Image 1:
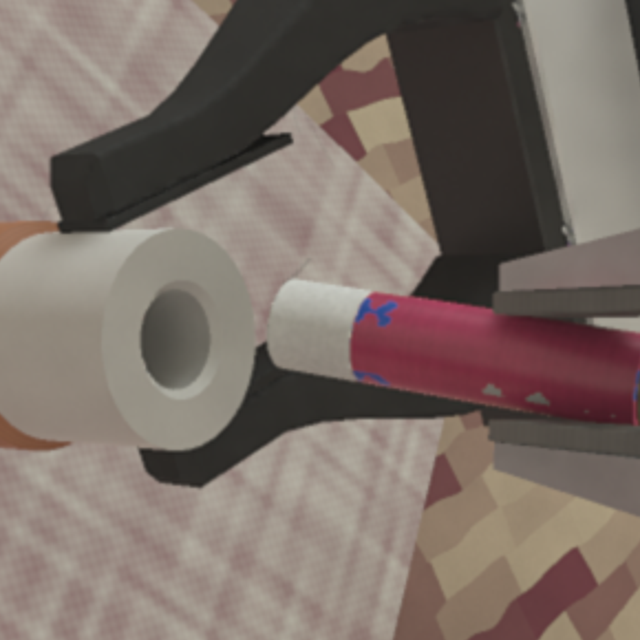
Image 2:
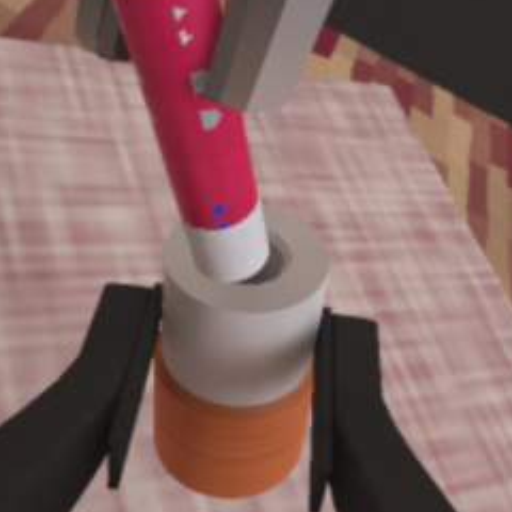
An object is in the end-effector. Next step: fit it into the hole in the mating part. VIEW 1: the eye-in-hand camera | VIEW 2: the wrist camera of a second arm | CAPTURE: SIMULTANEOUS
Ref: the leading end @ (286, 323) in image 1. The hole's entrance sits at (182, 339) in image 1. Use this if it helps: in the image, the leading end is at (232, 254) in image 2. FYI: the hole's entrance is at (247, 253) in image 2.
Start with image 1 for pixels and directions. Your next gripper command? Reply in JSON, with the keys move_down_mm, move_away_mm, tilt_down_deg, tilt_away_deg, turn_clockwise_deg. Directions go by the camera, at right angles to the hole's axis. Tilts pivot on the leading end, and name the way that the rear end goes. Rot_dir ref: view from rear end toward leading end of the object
{"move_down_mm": 2.2, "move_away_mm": -9.3, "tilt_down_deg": -8, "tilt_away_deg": -13, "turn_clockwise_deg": 0}
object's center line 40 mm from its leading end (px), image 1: (615, 377)
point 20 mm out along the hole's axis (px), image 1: (317, 343)
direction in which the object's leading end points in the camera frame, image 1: [-0.90, -0.17, 0.39]
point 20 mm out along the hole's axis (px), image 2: (258, 145)
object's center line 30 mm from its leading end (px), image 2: (187, 79)
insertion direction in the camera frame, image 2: [-0.11, 0.75, 0.66]
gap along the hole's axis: 8 mm
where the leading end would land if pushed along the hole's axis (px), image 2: (228, 294)
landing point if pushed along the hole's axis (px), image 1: (236, 322)
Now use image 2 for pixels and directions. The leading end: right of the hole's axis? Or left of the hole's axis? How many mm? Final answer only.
left, 2 mm
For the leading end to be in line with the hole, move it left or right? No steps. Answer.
right
